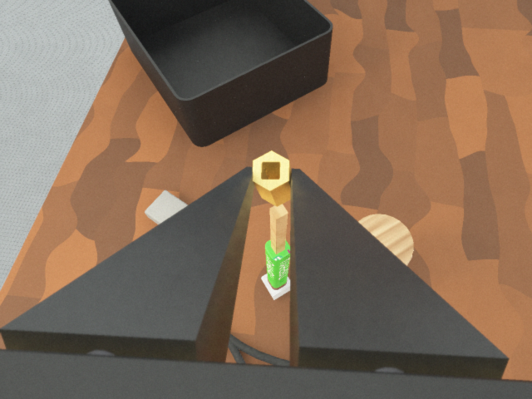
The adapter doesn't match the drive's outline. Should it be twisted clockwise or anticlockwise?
anticlockwise
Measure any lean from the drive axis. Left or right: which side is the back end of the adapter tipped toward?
Left
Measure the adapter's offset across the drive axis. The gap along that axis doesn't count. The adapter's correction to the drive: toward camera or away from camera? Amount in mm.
Toward camera, 2 mm.
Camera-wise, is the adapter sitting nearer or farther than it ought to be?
farther
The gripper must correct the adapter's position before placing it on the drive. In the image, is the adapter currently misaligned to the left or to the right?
To the left
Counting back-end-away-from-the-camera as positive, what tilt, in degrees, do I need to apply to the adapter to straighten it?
10 degrees
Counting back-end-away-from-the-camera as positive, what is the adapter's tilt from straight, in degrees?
-10 degrees
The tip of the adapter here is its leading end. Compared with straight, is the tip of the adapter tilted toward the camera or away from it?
The tip is tilted 10° away from the camera.
